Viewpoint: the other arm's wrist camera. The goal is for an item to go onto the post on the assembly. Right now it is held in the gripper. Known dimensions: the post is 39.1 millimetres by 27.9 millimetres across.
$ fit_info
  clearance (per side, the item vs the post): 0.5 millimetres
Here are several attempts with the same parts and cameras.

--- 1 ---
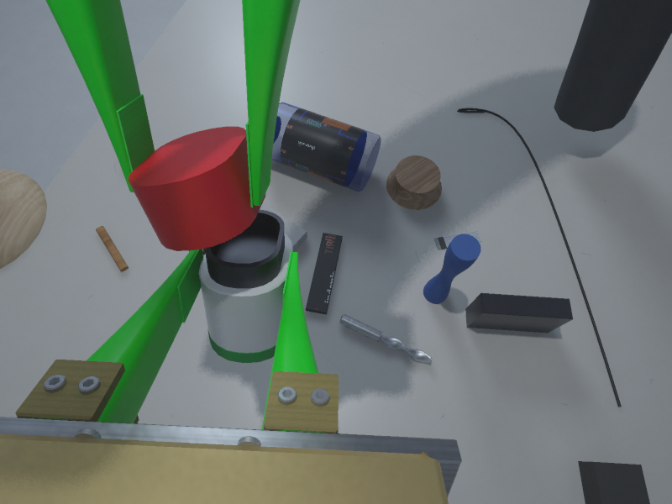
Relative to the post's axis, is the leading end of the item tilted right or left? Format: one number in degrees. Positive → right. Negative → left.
14

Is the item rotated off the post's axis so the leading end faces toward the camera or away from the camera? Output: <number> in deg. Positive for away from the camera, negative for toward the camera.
-6

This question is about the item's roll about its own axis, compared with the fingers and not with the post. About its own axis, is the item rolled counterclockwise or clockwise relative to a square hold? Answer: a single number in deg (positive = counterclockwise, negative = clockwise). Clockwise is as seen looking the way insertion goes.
0
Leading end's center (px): [215, 213]
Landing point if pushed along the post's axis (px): [220, 247]
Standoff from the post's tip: 15 mm

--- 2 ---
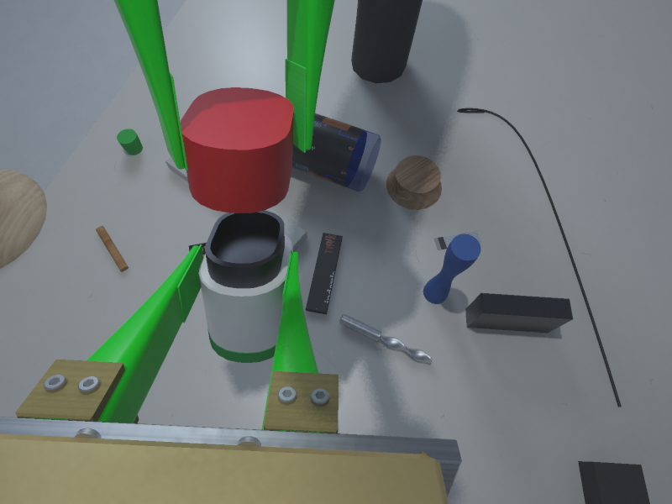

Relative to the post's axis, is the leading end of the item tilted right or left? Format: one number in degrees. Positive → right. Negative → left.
-1

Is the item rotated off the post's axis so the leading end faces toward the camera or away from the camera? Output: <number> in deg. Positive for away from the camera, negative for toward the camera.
5

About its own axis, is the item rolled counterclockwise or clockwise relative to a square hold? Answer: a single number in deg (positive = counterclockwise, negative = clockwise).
-29
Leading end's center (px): [243, 175]
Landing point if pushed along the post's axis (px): [247, 232]
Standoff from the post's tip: 25 mm

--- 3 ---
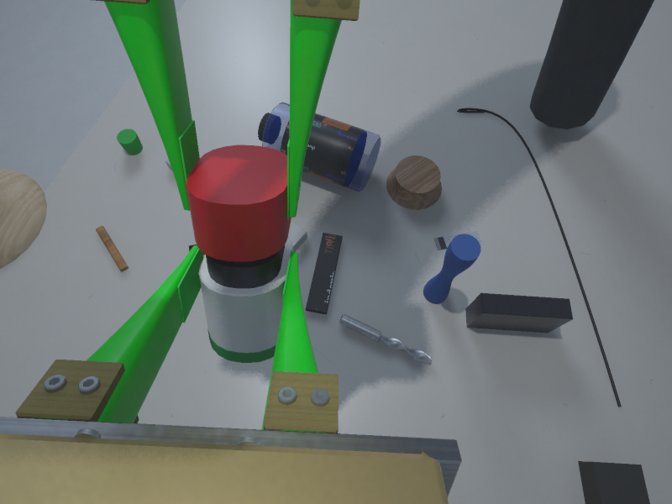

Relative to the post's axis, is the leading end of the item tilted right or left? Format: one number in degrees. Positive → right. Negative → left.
0

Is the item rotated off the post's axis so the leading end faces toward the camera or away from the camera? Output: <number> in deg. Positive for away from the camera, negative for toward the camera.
0

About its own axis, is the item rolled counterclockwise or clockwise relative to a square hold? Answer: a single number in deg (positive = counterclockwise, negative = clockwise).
0
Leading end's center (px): [245, 225]
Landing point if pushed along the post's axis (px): [246, 235]
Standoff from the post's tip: 5 mm

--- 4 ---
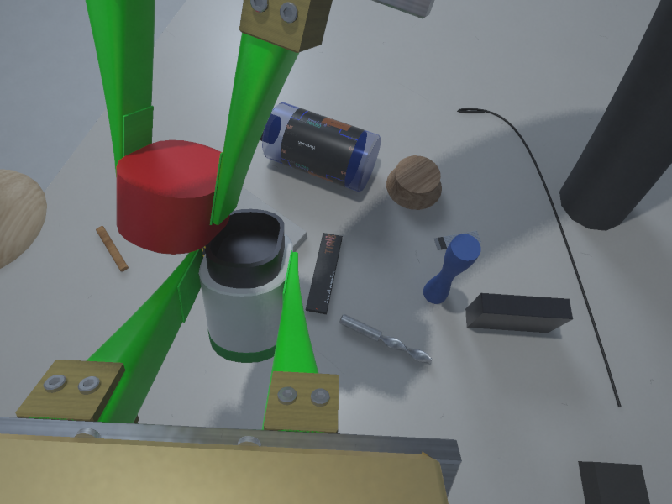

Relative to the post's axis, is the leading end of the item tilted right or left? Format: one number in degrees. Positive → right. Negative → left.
-13

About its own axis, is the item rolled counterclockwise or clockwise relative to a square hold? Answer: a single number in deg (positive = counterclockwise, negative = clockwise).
0
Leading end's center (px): [176, 219]
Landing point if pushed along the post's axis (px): [178, 229]
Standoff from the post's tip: 4 mm

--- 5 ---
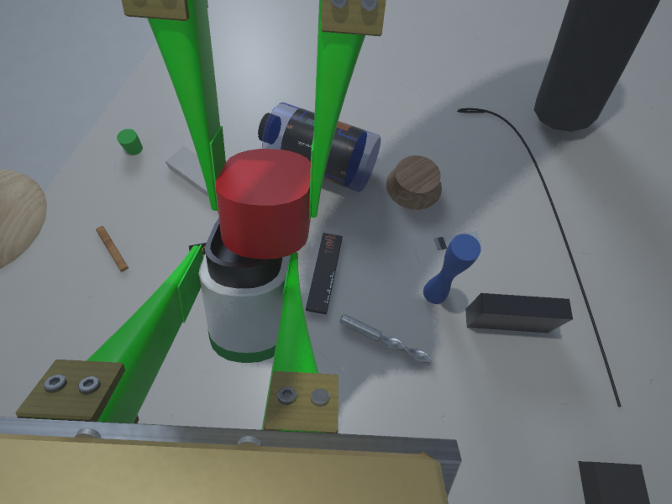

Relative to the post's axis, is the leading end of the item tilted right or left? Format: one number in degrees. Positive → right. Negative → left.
0

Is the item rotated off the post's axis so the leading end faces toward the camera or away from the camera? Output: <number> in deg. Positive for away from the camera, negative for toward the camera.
0

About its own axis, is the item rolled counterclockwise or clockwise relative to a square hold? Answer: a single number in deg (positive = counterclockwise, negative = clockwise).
0
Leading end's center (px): [268, 225]
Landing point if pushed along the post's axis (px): [268, 225]
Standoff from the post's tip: 0 mm

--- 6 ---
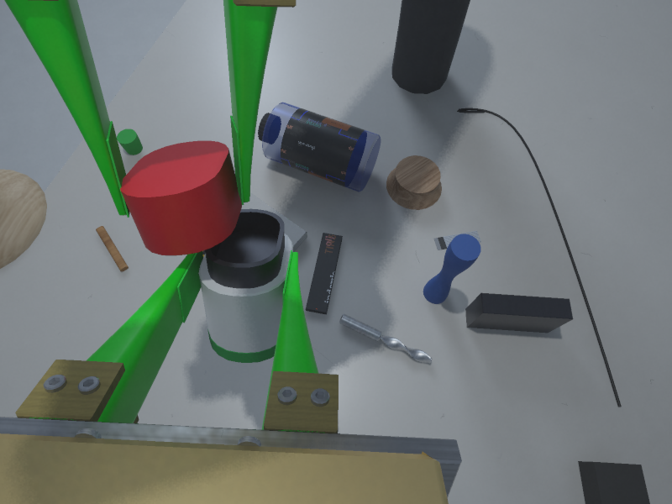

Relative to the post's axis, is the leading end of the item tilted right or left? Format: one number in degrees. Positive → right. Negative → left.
8

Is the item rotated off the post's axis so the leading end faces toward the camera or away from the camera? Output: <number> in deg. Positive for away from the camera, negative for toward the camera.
-3

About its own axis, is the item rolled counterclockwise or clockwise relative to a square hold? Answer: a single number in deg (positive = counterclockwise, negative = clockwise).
-18
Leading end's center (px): [195, 220]
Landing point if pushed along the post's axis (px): [197, 231]
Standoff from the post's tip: 5 mm

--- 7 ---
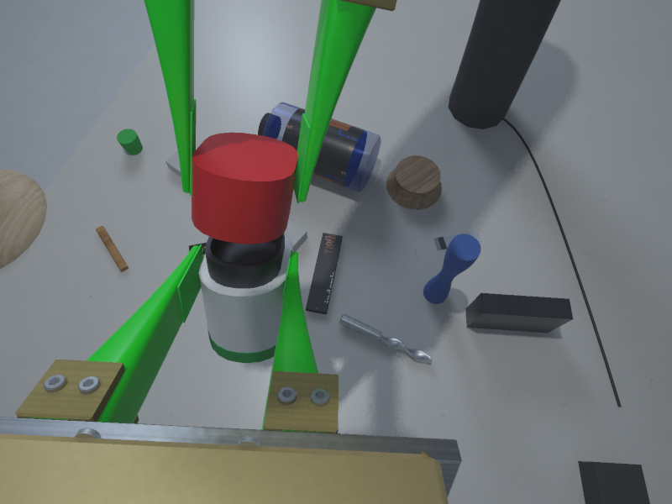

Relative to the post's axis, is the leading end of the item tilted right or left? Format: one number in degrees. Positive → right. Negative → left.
-8

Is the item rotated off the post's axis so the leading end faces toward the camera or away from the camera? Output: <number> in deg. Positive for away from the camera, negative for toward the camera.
-4

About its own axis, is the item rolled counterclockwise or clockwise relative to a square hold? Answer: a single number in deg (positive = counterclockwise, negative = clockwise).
-12
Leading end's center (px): [244, 212]
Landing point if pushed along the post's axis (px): [245, 235]
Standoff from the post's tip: 10 mm
